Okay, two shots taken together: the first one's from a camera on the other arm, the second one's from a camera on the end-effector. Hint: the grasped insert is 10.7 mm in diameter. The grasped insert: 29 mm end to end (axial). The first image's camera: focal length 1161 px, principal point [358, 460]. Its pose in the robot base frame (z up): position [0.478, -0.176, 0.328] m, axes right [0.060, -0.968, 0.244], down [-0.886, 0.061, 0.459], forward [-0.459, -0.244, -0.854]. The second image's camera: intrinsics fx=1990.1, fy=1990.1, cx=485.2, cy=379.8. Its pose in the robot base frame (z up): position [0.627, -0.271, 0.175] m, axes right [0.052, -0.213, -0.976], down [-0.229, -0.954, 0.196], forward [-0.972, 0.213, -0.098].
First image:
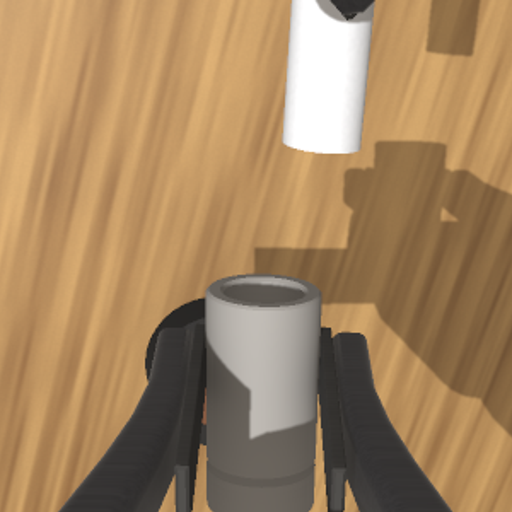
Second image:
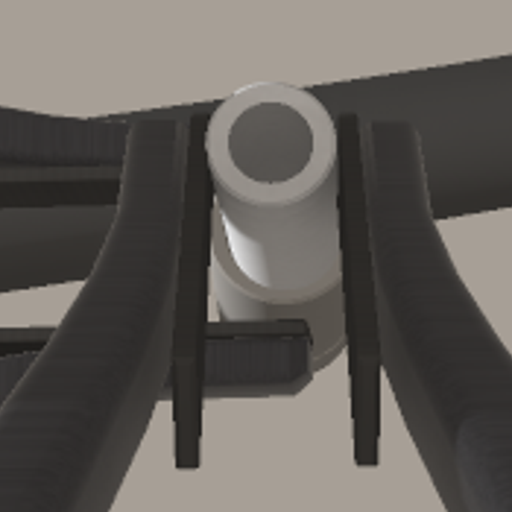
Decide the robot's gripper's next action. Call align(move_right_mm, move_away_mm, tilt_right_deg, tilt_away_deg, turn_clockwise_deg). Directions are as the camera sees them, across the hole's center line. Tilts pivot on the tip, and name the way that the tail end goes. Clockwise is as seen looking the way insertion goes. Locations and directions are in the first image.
align(-7.4, -0.5, -2, 2, 0)
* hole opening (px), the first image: [264, 289]
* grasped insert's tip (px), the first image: [321, 144]
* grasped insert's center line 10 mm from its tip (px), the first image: [327, 67]
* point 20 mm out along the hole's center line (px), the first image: [266, 147]
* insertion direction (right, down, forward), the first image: [-0.05, 0.90, 0.43]
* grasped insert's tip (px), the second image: [285, 236]
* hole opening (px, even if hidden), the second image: [283, 228]
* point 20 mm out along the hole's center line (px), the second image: [281, 164]
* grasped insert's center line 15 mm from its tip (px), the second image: [278, 191]
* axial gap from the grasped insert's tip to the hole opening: 21 mm
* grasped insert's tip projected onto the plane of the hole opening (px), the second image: [287, 295]
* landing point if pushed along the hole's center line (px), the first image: [316, 290]
